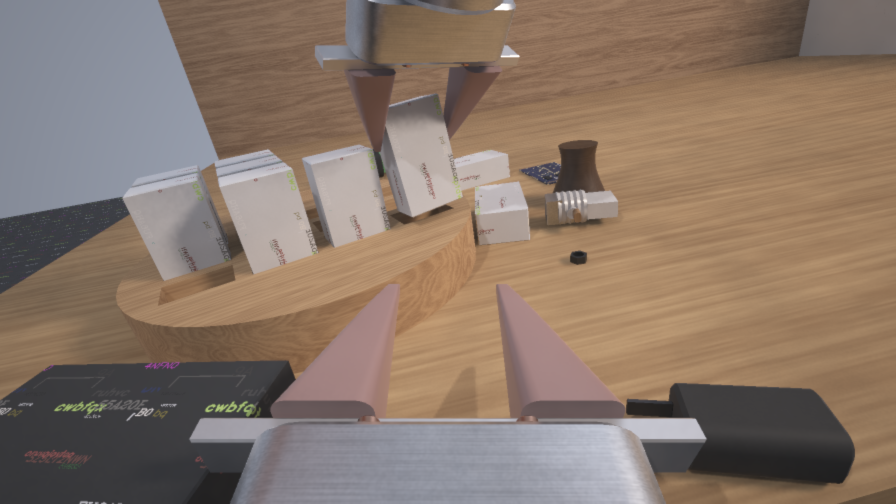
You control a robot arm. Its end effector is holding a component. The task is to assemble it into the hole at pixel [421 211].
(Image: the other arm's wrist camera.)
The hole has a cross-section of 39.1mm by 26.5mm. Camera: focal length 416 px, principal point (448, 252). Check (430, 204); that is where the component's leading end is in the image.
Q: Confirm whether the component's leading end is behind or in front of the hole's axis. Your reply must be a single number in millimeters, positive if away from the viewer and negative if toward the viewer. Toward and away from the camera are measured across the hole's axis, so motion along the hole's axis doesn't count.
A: -13.0
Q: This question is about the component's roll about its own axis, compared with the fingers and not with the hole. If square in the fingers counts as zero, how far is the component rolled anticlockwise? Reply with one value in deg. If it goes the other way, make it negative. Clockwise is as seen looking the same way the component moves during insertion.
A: -1
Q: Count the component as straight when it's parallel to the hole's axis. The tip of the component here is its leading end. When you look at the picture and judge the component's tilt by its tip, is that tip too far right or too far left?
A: The tip is too far right.
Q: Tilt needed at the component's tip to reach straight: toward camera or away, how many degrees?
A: Away, 3°
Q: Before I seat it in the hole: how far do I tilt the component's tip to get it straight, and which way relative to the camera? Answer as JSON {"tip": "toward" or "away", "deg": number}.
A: {"tip": "away", "deg": 3}
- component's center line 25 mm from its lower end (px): (420, 169)
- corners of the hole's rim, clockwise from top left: (389, 215), (436, 200), (454, 208), (404, 224)
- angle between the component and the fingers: 36°
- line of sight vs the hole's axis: 71°
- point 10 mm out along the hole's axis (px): (419, 198)
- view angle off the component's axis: 74°
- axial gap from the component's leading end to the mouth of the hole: 8.4 mm
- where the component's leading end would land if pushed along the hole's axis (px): (432, 216)
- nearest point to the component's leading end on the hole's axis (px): (419, 200)
